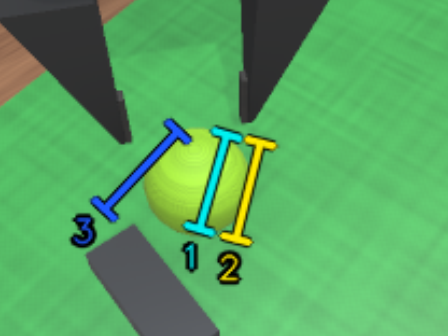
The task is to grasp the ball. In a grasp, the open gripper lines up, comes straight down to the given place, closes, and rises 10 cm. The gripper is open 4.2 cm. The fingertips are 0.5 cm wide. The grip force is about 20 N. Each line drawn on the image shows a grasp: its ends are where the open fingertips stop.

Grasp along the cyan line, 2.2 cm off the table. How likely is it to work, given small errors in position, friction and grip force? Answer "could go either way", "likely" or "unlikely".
likely
